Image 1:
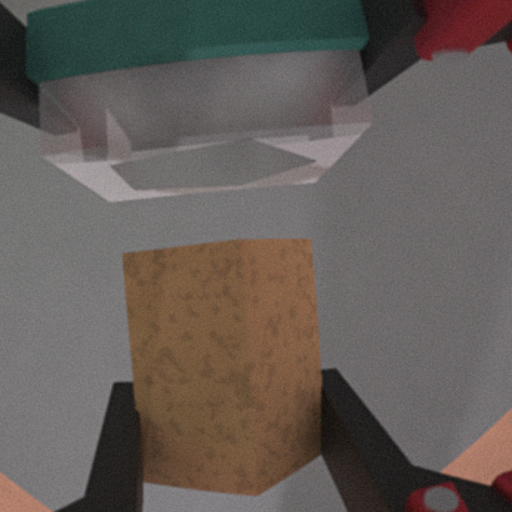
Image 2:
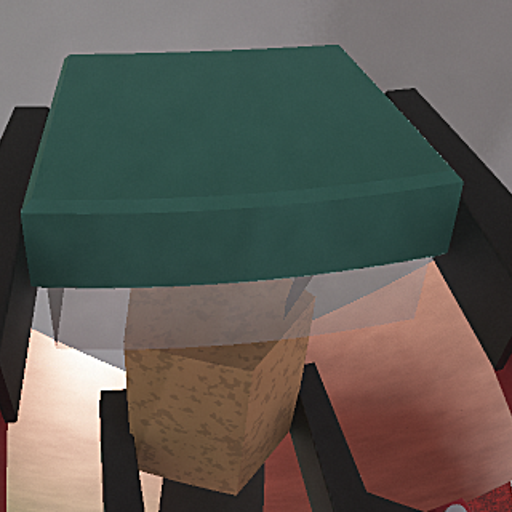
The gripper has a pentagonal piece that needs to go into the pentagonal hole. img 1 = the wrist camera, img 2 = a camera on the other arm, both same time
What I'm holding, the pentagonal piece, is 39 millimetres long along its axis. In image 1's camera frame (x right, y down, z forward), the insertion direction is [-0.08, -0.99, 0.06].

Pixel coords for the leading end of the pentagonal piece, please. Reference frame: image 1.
(213, 248)
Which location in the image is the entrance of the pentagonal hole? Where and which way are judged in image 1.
(210, 170)
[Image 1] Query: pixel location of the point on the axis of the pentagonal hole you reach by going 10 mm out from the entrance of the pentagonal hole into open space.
(215, 225)
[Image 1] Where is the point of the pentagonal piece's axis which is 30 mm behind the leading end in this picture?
(227, 413)
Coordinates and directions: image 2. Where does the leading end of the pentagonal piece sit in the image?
(213, 301)
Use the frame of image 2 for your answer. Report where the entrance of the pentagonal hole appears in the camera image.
(221, 242)
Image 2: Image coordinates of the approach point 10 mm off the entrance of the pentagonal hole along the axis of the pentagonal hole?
(218, 289)
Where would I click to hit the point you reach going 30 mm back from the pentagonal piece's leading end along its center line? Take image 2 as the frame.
(207, 406)
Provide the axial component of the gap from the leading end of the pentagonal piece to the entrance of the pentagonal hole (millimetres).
13.8 mm
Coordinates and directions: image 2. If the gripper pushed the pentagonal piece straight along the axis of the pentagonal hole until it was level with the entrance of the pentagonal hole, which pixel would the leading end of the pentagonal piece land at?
(215, 238)
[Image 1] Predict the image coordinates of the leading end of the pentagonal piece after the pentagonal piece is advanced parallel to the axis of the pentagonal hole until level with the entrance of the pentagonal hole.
(206, 172)
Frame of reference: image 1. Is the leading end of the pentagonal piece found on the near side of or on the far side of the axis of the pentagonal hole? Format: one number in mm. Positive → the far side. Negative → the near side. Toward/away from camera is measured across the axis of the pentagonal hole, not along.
1.3
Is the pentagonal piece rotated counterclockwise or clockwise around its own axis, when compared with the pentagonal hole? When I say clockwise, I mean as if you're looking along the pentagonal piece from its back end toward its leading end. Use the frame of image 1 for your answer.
counterclockwise
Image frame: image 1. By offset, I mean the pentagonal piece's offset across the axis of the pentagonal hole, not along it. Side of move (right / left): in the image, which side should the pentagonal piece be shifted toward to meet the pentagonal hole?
Right
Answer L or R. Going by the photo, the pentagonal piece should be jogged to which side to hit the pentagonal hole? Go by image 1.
R
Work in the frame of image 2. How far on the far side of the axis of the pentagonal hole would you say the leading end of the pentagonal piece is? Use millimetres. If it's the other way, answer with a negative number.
1.2
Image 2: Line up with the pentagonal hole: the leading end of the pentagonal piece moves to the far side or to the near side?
near side
